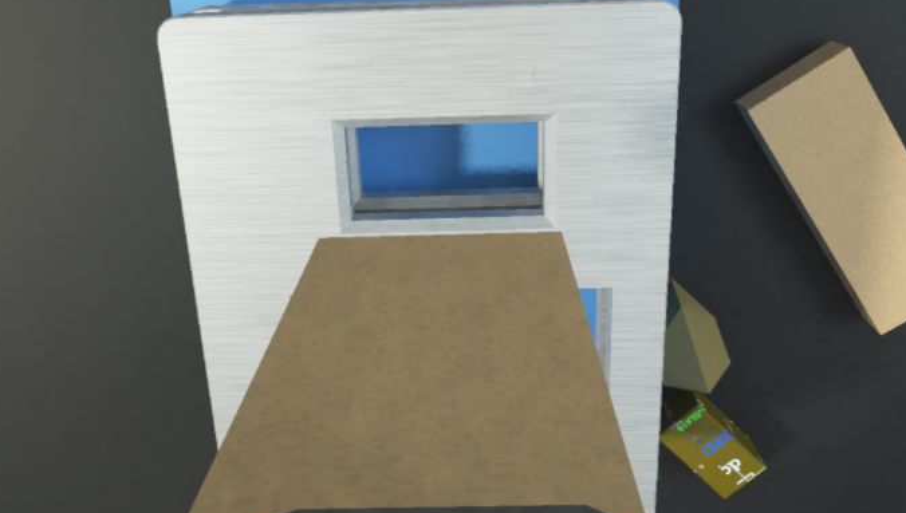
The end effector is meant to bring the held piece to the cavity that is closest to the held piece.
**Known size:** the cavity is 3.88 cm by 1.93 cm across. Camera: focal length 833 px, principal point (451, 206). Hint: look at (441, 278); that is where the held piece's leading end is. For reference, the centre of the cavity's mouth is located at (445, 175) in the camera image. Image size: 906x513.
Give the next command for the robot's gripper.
It's lined up and straight, so push it straight in.
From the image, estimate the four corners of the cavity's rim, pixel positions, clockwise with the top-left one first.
(342, 129), (545, 123), (545, 219), (349, 224)
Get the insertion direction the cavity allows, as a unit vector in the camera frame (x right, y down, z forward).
[0.02, -0.33, 0.95]
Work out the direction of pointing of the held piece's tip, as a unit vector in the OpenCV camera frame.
[0.02, -0.33, 0.95]
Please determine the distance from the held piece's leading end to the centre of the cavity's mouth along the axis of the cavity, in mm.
50.9 mm
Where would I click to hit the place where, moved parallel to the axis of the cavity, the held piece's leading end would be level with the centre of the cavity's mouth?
(449, 171)
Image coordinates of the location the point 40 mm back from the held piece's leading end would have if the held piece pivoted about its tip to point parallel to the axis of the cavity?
(429, 457)
